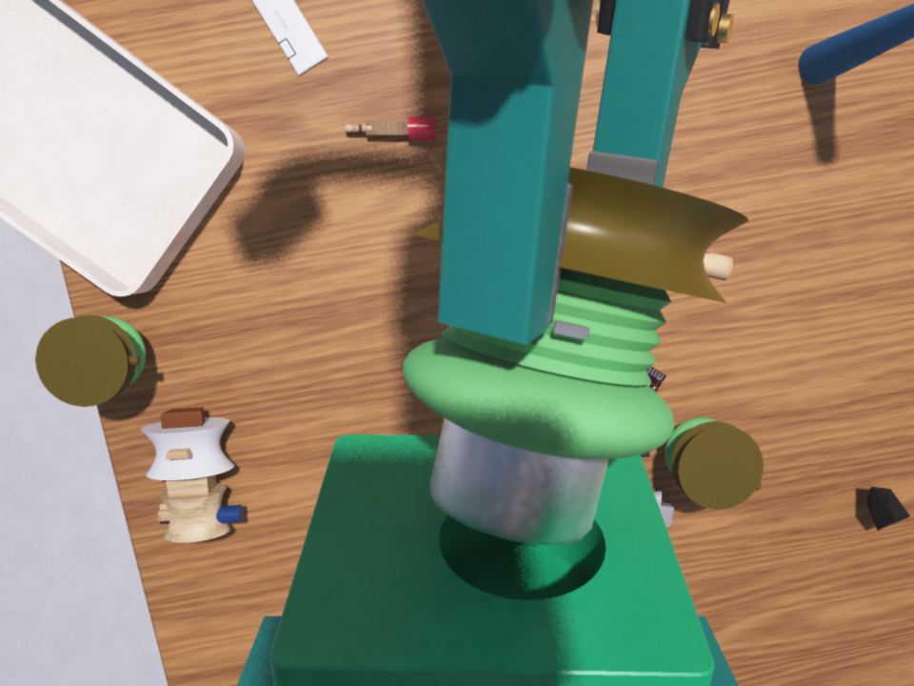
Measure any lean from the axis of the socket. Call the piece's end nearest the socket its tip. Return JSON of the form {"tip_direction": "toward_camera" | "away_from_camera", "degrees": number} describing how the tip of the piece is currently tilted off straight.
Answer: {"tip_direction": "toward_camera", "degrees": 19}
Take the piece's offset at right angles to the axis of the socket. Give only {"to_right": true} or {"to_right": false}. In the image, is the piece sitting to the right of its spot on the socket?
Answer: {"to_right": false}
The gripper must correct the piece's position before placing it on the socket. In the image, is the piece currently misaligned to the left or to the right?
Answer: To the left
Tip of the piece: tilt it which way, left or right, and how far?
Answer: 10° to the right
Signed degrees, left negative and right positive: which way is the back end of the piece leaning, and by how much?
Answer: +10°
